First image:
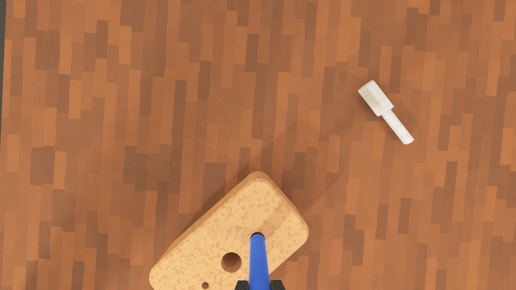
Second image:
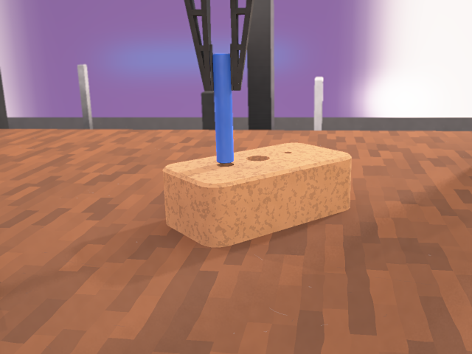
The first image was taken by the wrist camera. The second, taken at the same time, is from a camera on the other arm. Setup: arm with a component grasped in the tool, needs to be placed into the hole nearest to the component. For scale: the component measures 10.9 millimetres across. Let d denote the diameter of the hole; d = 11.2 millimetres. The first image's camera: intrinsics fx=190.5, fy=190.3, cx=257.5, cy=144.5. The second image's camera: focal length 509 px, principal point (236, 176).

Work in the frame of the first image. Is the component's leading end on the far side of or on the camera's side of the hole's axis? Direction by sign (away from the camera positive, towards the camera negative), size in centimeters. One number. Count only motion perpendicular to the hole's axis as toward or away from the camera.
+0.01
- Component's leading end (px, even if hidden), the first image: (257, 240)
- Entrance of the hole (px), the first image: (257, 239)
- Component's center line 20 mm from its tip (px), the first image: (258, 257)
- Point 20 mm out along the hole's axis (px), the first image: (258, 255)
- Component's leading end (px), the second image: (225, 161)
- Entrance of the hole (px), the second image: (225, 164)
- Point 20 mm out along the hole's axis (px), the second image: (224, 133)
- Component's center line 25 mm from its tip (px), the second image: (223, 122)
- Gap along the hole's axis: 0.19 cm
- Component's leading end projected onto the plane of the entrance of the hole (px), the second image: (225, 164)
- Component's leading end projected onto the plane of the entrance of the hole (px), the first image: (257, 239)
